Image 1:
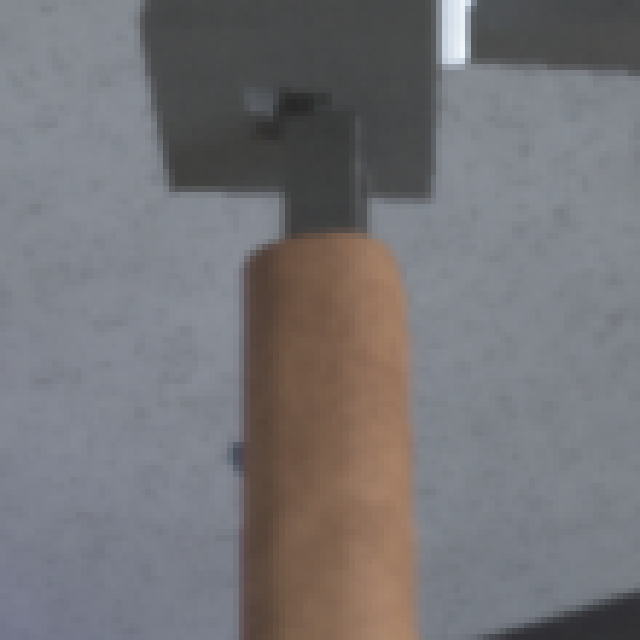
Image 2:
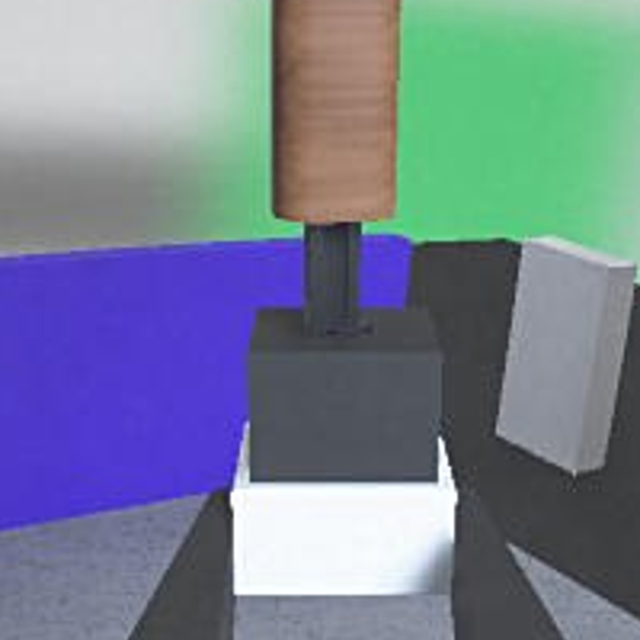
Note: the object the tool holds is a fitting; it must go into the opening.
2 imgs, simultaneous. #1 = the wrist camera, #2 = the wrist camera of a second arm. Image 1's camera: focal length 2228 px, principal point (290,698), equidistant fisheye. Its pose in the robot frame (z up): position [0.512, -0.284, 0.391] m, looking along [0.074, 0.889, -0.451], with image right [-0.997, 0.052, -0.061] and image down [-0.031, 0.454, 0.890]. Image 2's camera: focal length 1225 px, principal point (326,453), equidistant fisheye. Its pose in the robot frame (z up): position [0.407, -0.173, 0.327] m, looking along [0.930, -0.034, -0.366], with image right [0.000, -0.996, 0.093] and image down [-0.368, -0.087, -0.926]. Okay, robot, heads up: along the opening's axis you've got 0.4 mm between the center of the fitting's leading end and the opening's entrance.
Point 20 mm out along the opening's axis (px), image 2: (343,123)

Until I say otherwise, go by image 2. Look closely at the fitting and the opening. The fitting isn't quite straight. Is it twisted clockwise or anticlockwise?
anticlockwise

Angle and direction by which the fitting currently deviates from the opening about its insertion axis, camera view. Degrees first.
8° counterclockwise
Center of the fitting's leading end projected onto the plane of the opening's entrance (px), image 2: (330,333)
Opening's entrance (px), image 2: (343,328)

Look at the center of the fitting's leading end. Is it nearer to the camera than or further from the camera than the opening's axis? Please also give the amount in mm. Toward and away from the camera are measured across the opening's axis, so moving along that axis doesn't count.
Nearer, 2 mm

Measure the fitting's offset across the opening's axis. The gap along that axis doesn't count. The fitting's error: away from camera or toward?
Toward the camera.
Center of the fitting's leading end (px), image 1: (324,134)

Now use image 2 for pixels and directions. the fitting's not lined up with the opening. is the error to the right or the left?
to the left

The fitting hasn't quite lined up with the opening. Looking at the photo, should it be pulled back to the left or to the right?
It should be pulled back to the right.
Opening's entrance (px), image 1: (292,117)
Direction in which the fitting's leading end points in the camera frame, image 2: [-0.01, 0.91, 0.42]
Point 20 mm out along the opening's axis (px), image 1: (264,385)
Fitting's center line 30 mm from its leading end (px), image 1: (329,550)

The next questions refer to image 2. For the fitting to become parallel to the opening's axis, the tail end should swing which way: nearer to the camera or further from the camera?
Further

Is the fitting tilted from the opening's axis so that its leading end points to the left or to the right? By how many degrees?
Left, 1 degree
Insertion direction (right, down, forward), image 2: [0.00, 0.94, 0.34]
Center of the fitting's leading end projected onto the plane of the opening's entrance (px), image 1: (325,129)
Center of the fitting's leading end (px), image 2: (330,329)
